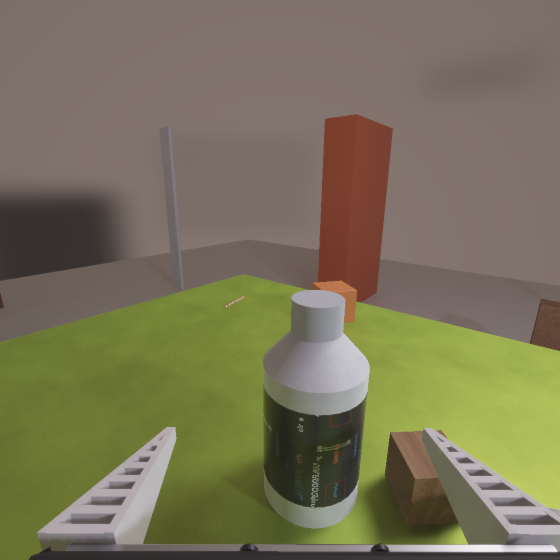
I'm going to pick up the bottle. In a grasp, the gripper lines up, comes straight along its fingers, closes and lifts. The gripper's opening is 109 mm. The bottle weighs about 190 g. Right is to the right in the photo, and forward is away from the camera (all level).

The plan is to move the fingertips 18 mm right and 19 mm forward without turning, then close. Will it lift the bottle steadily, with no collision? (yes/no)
no

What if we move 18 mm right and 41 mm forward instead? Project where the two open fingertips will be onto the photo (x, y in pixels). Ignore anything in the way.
(230, 378) and (422, 379)

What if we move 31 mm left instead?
(104, 432) and (351, 433)
